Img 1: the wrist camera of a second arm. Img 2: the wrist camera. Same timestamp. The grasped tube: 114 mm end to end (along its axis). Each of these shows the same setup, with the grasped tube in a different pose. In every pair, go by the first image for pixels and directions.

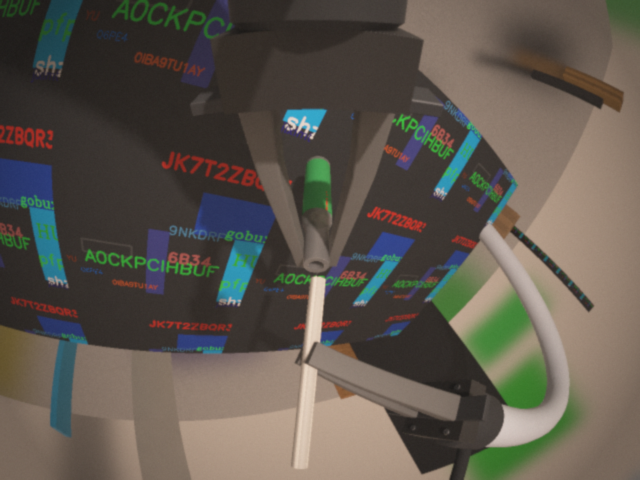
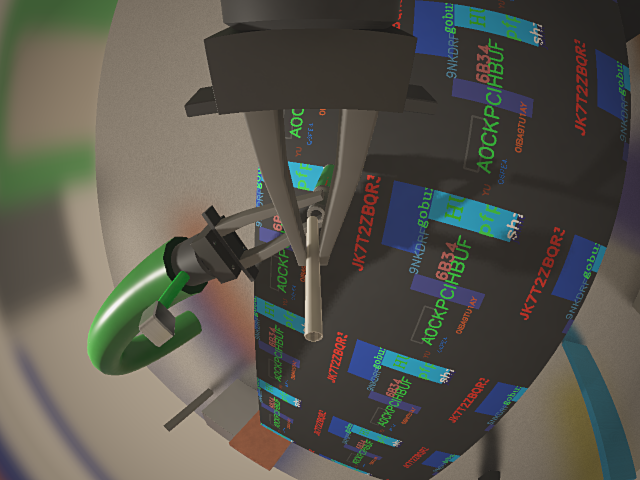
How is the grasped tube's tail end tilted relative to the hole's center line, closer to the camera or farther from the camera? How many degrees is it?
10° farther
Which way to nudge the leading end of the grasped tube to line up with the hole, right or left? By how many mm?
1.3 mm left
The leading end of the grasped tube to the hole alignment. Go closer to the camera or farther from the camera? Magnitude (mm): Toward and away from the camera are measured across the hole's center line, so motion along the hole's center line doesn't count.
0.9 mm farther

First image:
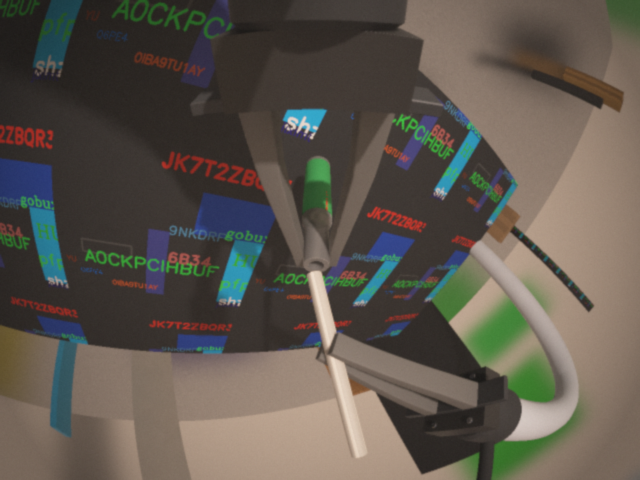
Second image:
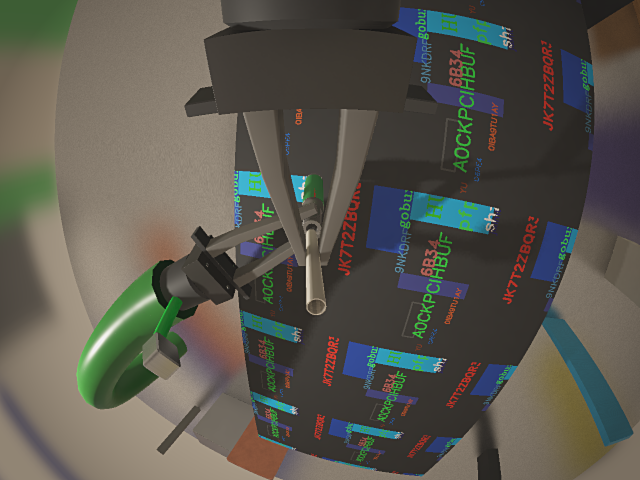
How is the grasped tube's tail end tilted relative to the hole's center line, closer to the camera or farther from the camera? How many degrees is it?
10° farther
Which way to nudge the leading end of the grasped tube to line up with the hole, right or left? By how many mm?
1.2 mm right
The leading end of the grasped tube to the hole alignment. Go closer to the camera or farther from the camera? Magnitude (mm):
0.7 mm farther

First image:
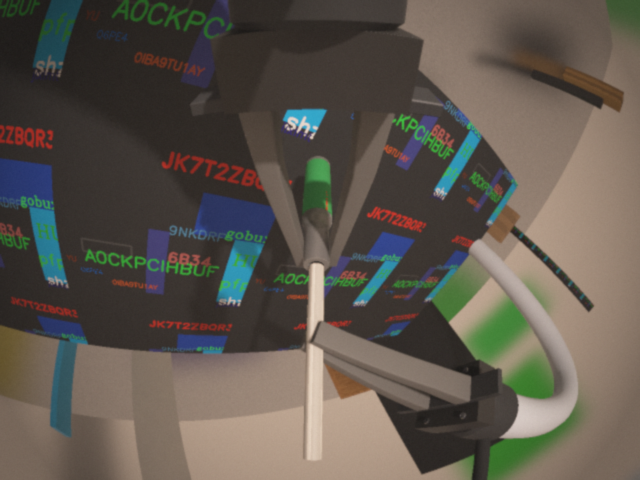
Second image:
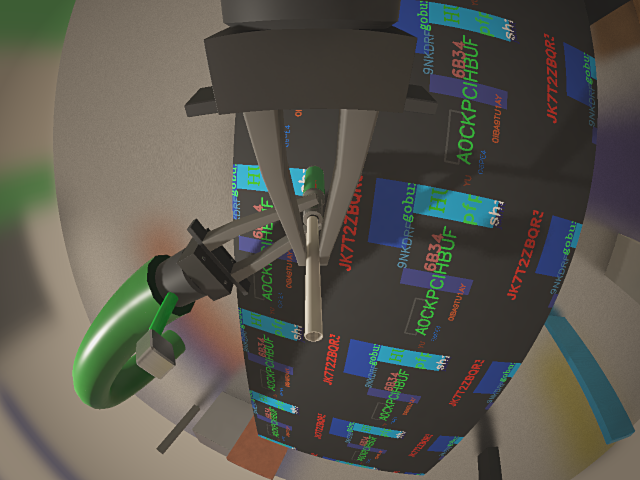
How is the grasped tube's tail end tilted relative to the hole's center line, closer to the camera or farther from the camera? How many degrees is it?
1° farther
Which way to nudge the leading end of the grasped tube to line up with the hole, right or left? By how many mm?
0.2 mm left
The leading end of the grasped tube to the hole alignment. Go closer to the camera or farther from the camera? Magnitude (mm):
0.3 mm farther

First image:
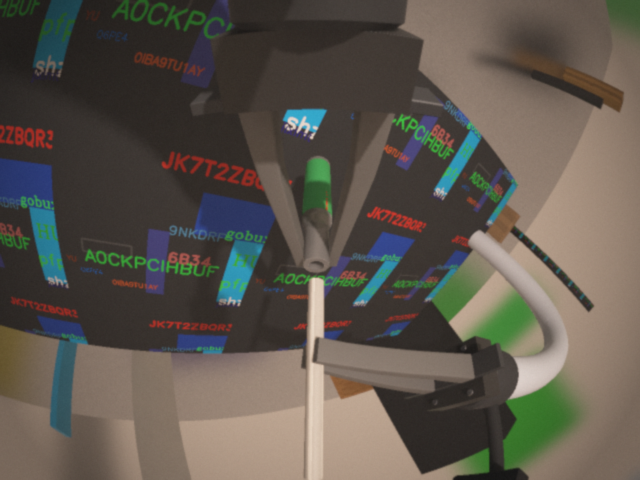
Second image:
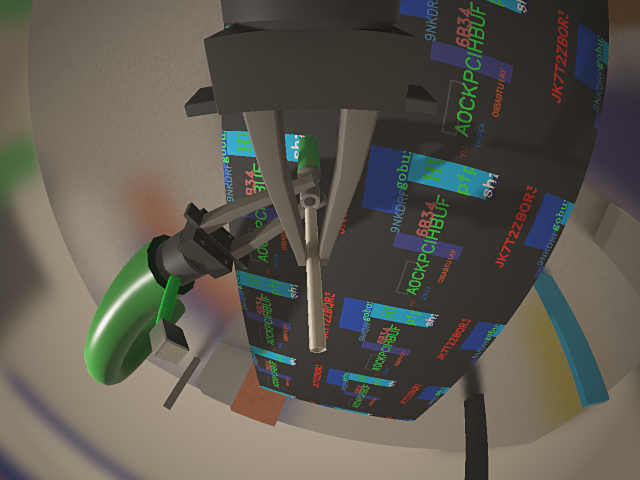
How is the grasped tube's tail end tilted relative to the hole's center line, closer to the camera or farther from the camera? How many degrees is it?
0°
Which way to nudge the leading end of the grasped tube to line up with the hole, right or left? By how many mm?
0.2 mm left
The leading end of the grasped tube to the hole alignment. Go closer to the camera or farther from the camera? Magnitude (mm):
0.1 mm closer

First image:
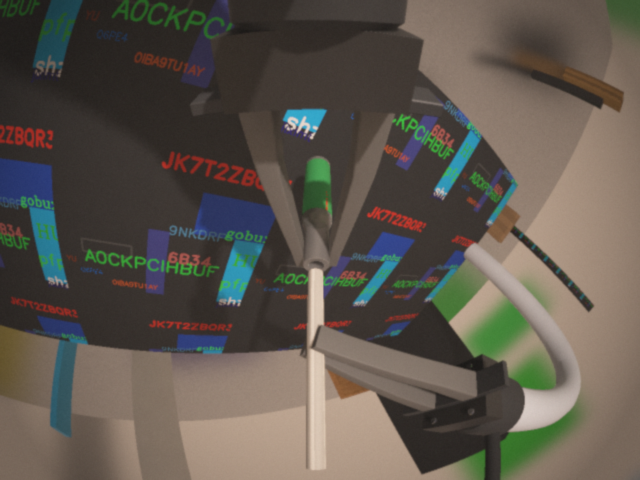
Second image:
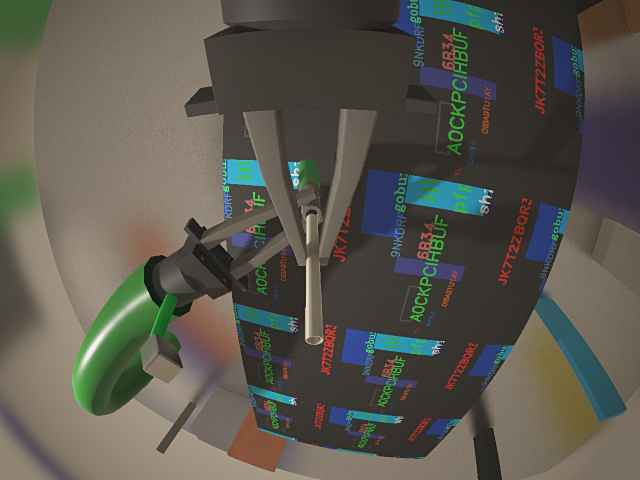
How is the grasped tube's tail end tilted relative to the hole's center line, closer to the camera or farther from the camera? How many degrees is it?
2° closer
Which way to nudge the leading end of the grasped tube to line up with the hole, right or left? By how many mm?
0.4 mm right
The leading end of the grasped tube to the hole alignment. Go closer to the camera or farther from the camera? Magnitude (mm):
0.1 mm farther

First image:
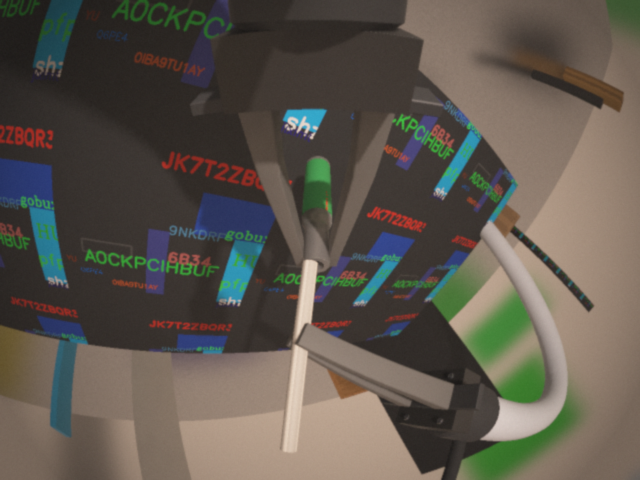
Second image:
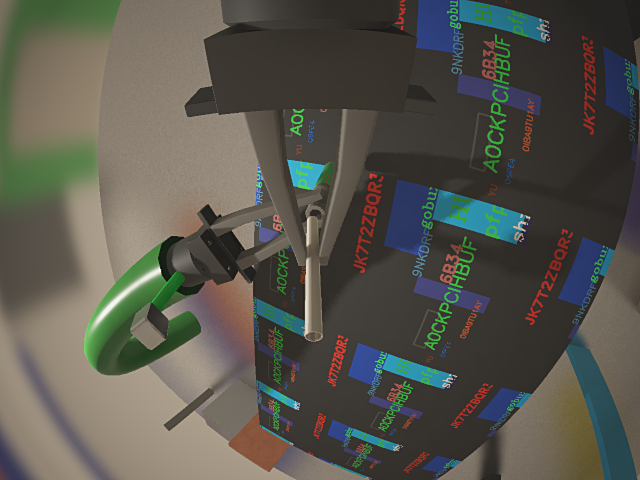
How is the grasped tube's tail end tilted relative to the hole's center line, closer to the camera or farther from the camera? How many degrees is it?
11° farther
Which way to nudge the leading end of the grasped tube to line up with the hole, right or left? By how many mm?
3.9 mm right
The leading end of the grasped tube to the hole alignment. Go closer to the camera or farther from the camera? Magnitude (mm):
4.4 mm farther
